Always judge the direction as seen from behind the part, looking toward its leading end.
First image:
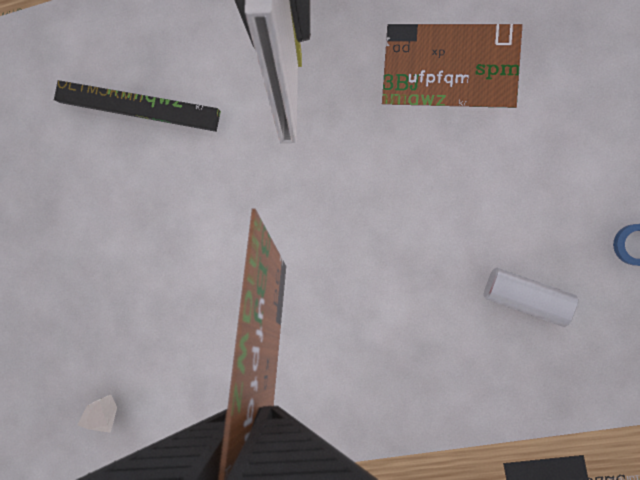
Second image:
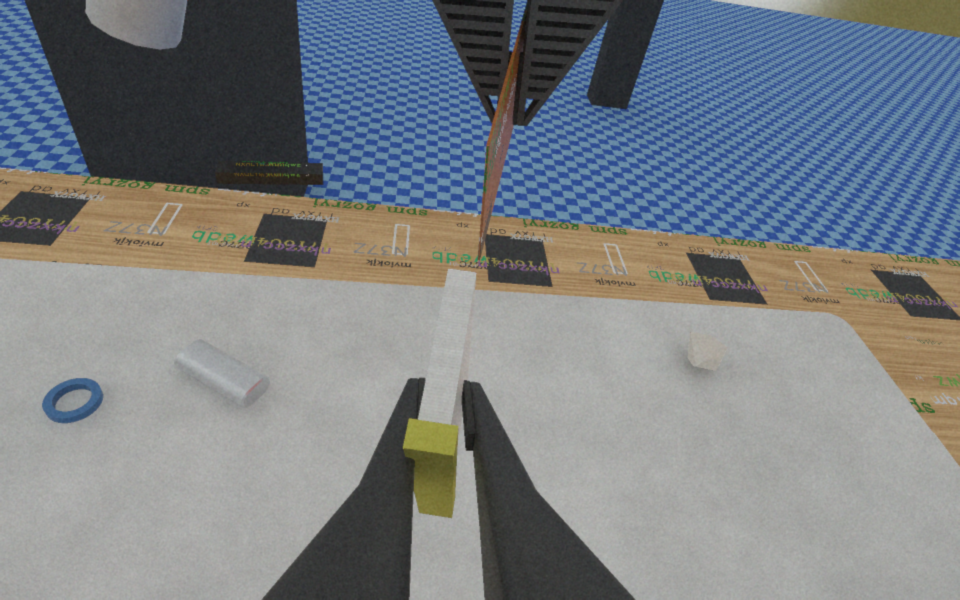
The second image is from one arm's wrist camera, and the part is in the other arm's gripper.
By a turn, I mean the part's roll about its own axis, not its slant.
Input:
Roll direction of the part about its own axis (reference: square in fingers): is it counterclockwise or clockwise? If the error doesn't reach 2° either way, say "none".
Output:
none
